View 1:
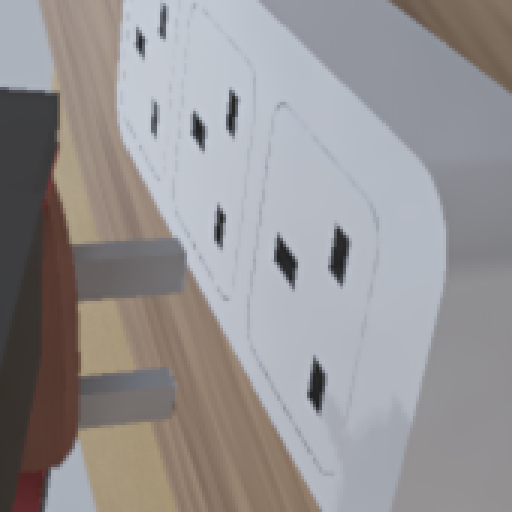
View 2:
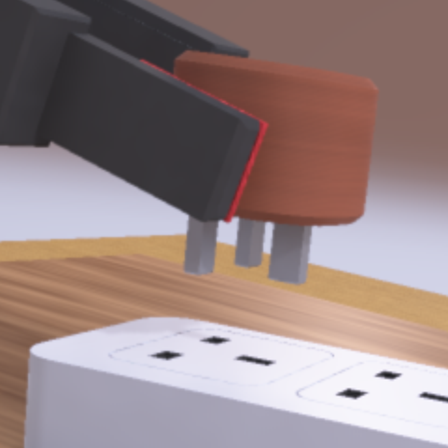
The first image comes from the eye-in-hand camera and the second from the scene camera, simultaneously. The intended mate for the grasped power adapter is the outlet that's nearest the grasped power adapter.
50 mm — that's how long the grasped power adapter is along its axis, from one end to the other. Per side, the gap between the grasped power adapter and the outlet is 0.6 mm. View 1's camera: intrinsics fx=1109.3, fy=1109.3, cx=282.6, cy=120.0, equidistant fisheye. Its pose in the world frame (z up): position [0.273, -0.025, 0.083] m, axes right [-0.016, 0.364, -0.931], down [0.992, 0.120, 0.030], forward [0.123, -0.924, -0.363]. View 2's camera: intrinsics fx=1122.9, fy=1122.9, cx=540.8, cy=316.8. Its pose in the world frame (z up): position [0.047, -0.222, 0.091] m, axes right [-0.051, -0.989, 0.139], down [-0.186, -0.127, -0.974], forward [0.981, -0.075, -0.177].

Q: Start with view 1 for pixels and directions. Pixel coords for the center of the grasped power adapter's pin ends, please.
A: (159, 292)
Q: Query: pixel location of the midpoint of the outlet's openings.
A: (303, 287)
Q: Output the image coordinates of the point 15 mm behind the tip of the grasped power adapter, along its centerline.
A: (57, 301)
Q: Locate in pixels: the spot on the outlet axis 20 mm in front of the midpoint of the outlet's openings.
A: (170, 298)
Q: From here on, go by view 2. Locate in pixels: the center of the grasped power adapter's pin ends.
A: (258, 276)
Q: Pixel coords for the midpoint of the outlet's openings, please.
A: (227, 354)
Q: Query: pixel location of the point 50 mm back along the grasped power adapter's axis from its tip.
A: (280, 65)
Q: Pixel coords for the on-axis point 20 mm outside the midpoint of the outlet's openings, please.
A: (234, 273)
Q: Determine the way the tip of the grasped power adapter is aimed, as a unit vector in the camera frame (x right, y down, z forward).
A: [-0.14, 0.98, 0.16]
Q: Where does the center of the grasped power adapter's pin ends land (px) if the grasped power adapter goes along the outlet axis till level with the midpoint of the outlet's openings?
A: (251, 356)
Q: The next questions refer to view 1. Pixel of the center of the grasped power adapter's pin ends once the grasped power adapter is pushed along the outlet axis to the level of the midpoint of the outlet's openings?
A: (289, 281)
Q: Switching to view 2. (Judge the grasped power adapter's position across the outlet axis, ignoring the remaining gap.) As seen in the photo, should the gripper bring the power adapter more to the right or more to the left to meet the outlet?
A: It should bring it more to the left.
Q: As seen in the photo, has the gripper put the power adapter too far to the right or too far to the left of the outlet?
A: It has put it too far to the right.
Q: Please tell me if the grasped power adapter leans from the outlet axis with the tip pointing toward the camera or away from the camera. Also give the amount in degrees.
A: toward, 1 degree
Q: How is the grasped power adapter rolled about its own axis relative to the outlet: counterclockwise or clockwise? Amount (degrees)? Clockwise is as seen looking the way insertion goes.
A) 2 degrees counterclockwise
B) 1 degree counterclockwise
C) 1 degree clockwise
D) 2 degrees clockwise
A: D
